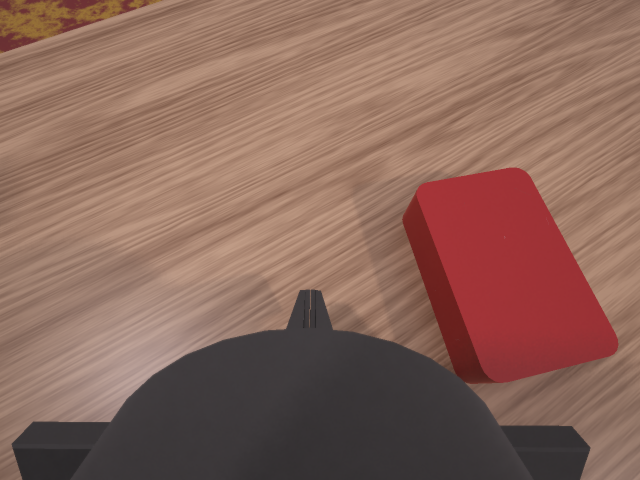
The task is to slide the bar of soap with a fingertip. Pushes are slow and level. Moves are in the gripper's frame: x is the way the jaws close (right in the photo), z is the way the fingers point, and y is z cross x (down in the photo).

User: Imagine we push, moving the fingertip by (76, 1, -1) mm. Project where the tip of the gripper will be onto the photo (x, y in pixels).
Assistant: (503, 313)

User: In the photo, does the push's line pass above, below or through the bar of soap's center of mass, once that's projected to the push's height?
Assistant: Below it

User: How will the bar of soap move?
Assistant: It slides, and turns counterclockwise by about 20° (seen from above).

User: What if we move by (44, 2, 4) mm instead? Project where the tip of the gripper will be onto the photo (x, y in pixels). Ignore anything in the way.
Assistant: (417, 308)

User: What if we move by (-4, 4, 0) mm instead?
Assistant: (298, 316)
